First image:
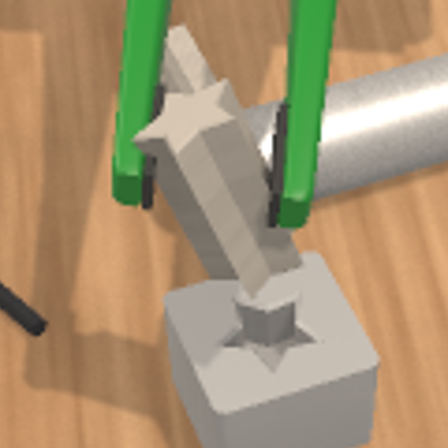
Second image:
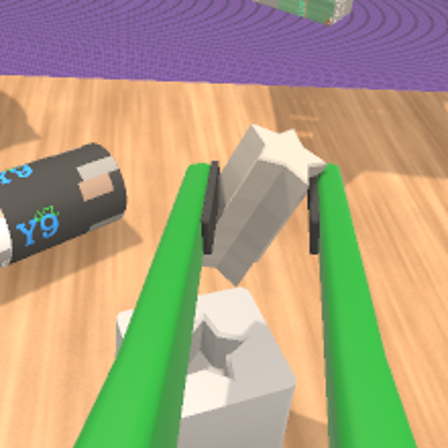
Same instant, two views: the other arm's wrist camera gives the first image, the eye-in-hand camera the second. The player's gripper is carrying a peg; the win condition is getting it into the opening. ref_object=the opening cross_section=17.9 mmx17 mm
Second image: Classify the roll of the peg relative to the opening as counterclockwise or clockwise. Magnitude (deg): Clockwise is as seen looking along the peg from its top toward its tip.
13° clockwise
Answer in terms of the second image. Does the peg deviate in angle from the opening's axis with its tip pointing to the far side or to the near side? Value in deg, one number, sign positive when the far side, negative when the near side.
3
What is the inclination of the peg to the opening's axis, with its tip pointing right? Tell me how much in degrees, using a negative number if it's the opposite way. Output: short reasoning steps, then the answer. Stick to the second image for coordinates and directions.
Tip at x=219, y=254
30 mm back along its center line: x=285, y=155
If it were straight, that would be at x=233, y=136
The difference has a component of 53.8 px right
At about 5.13 px/mm, that's 53.8 / 5.13 = 10.5 mm
Its top leans asin(10.5 / 30) = 20° that way, so its tip points left
Answer: -20
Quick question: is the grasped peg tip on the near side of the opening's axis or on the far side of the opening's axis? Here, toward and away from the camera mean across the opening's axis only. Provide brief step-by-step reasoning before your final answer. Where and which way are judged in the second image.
The second image: tip at x=219, y=254, opening at x=204, y=347
The first image: tip at x=261, y=263, opening at x=269, y=328
Let g be the gap along the axis, d the offset away from the second image's camera, and s the offset to the right in the second image
s ≈ 0.8 mm
In the second image it looks 19.5 mm out along the axis: 0.67 g + 0.74 d = 19.5
In the first image it looks 11.1 mm out along the axis: 0.67 g - 0.74 d + 0.05 s = 11.1
Solving: g = 22.8 mm, d = 5.7 mm
Answer: far side
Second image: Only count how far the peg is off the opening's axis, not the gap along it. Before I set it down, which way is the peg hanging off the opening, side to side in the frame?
Right
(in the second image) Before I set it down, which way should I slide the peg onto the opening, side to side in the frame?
Left
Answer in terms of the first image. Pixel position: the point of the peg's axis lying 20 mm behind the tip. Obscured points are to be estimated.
x=215, y=172
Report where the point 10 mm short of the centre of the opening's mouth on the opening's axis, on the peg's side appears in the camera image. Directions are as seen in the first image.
x=268, y=291
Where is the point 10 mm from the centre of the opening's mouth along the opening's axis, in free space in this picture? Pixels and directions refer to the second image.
x=208, y=315
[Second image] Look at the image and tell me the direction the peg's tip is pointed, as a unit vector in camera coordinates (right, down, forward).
[-0.48, 0.73, 0.49]
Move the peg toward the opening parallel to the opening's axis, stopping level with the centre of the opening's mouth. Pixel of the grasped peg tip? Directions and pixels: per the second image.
x=210, y=329
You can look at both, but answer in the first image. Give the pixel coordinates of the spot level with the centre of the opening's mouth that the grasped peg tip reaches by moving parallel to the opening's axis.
x=263, y=351
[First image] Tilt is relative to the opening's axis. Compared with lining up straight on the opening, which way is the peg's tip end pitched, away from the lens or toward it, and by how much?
Toward the lens, 4°
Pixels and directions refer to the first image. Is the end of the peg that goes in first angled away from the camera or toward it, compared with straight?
toward
